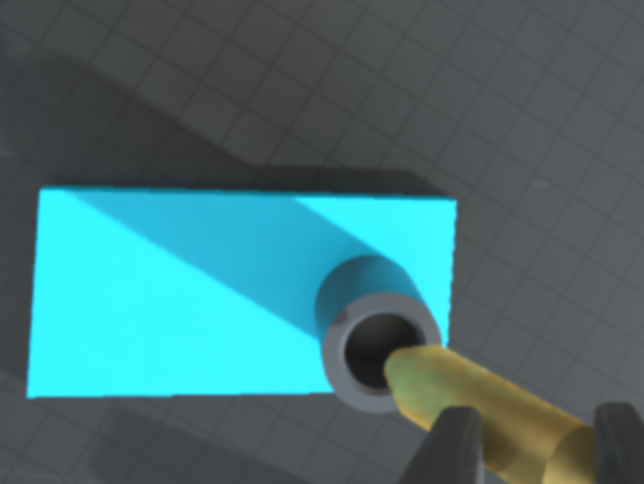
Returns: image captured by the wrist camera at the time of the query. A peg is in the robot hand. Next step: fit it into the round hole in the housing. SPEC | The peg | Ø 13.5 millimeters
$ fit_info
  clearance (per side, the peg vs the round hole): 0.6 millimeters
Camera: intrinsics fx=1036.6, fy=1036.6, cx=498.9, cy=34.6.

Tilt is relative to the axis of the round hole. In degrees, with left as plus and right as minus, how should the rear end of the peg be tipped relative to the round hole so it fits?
+26°

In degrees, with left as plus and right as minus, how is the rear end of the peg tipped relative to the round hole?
-26°

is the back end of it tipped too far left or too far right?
right

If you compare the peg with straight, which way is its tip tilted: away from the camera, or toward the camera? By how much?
Toward the camera, 18 degrees

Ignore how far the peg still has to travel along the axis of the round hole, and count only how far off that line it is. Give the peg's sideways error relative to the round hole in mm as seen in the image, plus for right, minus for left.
+2 mm

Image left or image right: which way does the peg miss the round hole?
Image right

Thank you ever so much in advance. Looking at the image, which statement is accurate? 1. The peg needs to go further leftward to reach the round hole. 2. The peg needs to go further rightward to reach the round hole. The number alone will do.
1
